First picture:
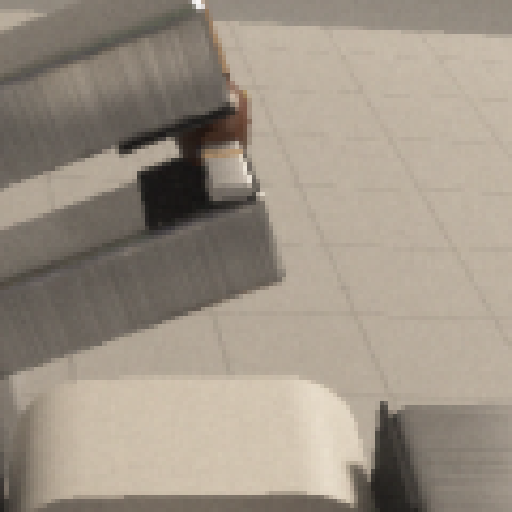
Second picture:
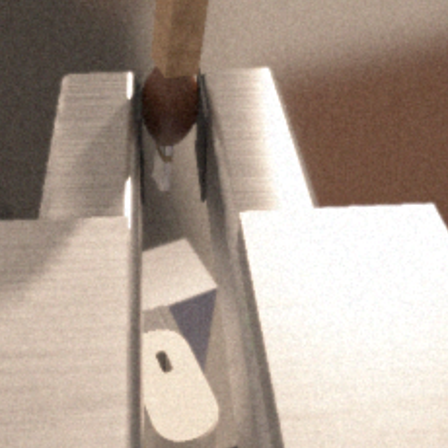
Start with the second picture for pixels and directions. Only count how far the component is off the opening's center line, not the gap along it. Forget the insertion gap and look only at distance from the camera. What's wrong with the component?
Too far from the camera.
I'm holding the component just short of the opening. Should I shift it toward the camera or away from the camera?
I should shift it toward the camera.
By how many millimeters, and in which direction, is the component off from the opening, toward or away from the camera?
2.4 mm away from the camera
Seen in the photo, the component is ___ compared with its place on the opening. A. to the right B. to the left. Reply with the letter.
A
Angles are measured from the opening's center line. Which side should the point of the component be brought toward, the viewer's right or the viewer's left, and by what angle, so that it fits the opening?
The viewer's right, 7°
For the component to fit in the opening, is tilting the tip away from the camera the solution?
No
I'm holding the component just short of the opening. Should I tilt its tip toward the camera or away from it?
Toward the camera.
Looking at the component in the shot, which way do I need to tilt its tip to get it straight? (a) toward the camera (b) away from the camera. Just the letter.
a
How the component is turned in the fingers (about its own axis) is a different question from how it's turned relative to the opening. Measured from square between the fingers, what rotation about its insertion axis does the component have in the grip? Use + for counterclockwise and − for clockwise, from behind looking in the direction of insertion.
17°
